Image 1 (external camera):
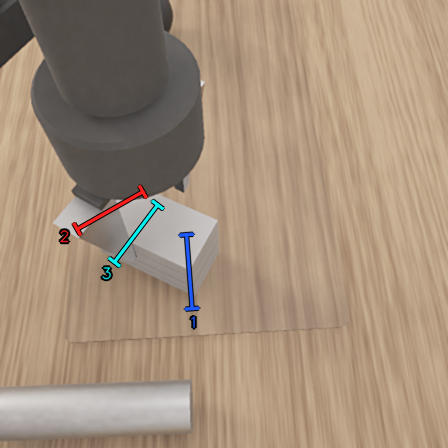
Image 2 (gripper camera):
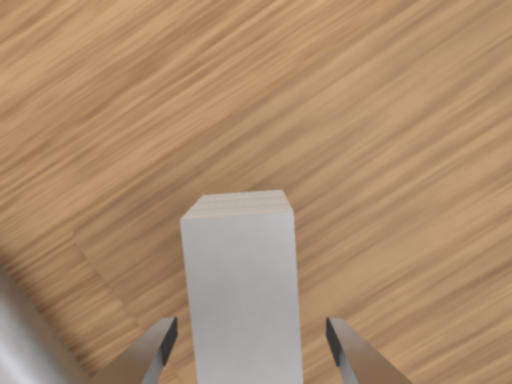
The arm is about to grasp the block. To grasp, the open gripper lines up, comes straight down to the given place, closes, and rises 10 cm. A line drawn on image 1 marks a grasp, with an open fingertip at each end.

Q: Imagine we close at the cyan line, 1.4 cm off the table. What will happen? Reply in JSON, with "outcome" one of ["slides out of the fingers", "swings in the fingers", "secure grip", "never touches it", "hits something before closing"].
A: {"outcome": "secure grip"}
